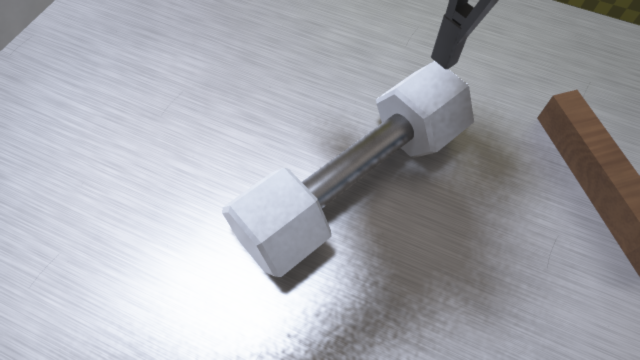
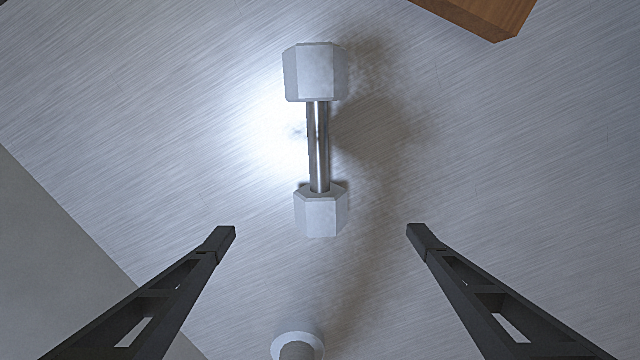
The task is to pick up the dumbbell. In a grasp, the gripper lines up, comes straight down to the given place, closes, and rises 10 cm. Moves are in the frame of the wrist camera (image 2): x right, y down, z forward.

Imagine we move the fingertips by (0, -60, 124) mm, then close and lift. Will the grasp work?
No
